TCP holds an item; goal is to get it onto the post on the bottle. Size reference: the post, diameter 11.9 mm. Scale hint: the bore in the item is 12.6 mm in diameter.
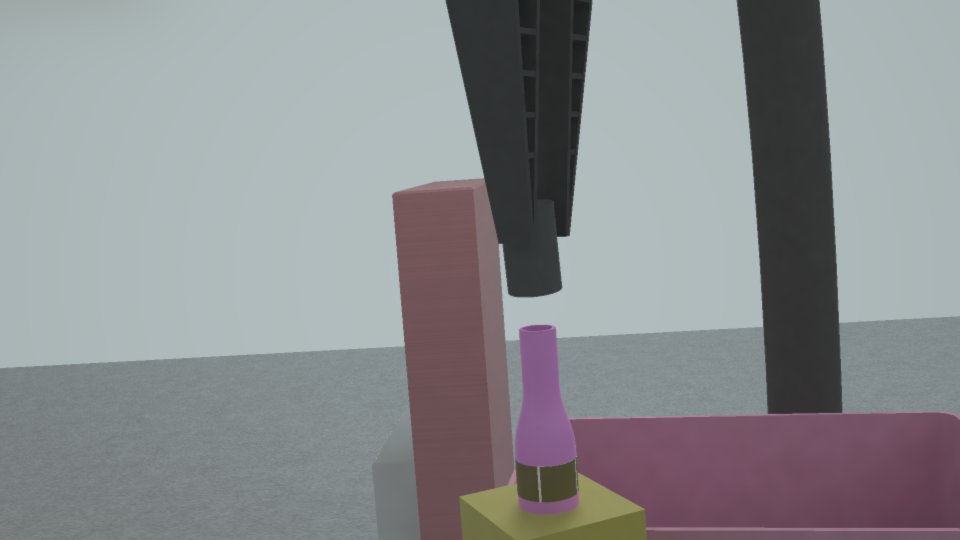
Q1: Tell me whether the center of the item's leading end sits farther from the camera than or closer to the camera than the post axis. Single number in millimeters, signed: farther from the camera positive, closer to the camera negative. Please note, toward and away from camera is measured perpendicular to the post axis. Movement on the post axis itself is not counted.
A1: 1
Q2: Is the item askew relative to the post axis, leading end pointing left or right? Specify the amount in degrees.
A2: 3° right
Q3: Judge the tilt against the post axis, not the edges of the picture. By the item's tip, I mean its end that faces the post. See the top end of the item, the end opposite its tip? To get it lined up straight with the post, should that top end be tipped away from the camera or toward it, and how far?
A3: Away from the camera, 5 degrees.
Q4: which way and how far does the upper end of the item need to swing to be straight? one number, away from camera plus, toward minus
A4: +5°
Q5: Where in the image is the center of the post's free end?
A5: (537, 327)
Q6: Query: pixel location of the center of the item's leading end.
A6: (535, 290)
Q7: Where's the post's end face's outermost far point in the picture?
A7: (537, 324)
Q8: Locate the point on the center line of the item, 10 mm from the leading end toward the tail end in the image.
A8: (531, 260)
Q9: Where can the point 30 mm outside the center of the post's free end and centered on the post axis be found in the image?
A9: (531, 233)
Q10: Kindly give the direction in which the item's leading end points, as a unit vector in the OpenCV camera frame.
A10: [0.12, 0.97, 0.20]
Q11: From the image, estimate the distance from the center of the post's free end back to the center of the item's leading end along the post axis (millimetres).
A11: 12
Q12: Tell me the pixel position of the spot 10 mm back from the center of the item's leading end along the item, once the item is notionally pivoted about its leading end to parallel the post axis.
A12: (533, 259)
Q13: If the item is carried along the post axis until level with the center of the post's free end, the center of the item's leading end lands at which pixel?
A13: (537, 327)
